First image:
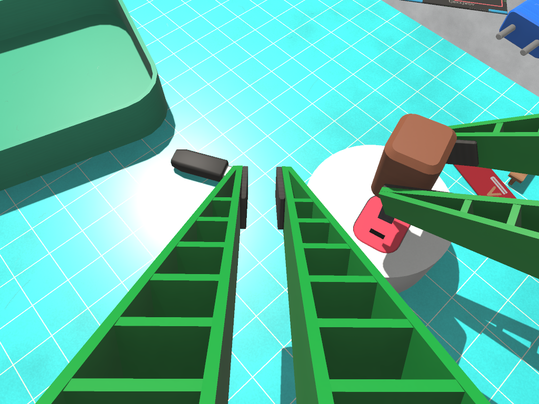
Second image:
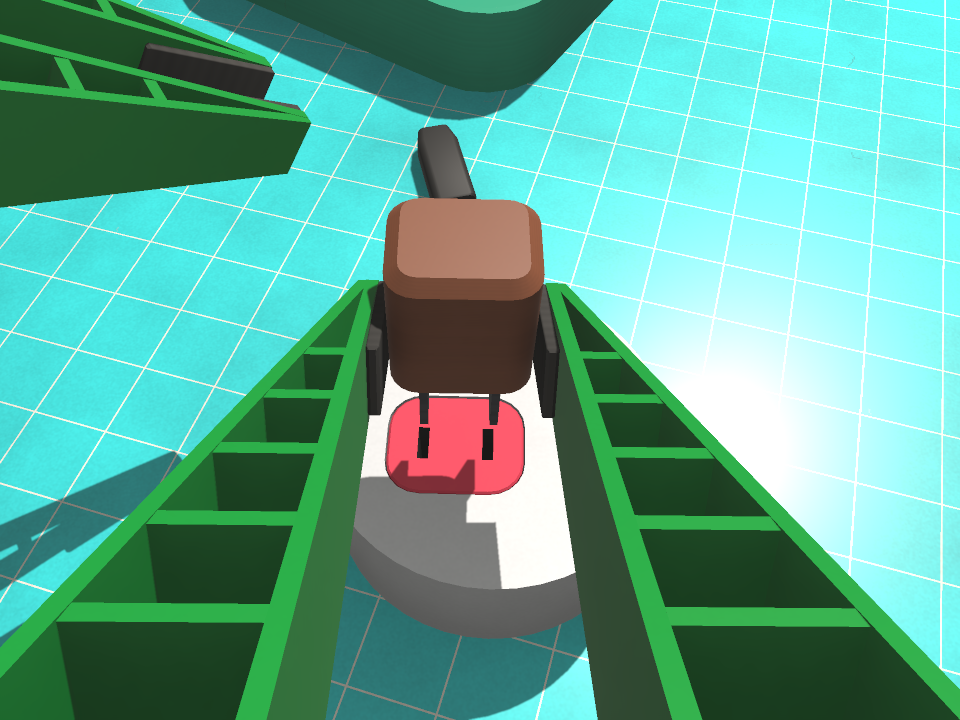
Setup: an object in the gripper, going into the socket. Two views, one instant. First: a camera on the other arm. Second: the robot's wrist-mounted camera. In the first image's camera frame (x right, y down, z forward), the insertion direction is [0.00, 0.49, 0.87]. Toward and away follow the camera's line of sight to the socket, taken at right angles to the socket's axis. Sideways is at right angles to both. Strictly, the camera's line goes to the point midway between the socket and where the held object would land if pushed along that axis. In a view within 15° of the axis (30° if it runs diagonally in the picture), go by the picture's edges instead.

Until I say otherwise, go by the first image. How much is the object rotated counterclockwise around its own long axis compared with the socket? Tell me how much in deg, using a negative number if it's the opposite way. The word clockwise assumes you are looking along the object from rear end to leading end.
2

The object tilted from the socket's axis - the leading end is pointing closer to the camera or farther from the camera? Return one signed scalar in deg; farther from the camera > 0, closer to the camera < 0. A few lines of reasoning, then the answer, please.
Leading end at (390, 208)
30 mm back along its center line: (409, 167)
If it were straight, that would be at (411, 169)
The difference has a component of 1.9 px farther from the camera
At about 2.2 px/mm, that's 1.9 / 2.2 = 0.9 mm
Its rear end leans asin(0.9 / 30) = 2° that way, so its leading end points closer to the camera
Answer: -2

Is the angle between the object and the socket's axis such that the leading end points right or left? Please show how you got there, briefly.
Leading end at (390, 208)
30 mm back along its center line: (409, 167)
If it were straight, that would be at (411, 169)
The difference has a component of 2.9 px left
At about 2.83 px/mm, that's 2.9 / 2.83 = 1.0 mm
Its rear end leans asin(1.0 / 30) = 2° that way, so its leading end points right
Answer: right

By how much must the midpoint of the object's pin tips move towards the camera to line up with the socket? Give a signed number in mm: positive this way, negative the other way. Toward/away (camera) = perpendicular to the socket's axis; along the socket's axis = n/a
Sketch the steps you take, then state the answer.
The first image: leading end at (390, 208), socket at (383, 223)
The second image: leading end at (458, 411), socket at (455, 443)
Let g be the gap along the axis, d the offset away from the first image's camera, and s the offset to the right in the first image
s ≈ 0.0 mm
In the first image it looks 6.8 mm out along the axis: 0.5 g + 0.86 d = 6.8
In the second image it looks 0.8 mm across the axis (right is positive): 1.0 d - 0.05 s = 0.8
Solving: g = 12.2 mm, d = 0.8 mm
Answer: 0.8
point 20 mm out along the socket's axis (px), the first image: (394, 201)
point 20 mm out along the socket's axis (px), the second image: (453, 388)
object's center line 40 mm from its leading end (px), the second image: (463, 265)
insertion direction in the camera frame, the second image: [0.00, 0.57, 0.82]
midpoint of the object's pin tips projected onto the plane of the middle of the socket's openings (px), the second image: (459, 443)
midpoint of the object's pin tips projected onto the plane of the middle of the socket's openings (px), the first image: (383, 221)
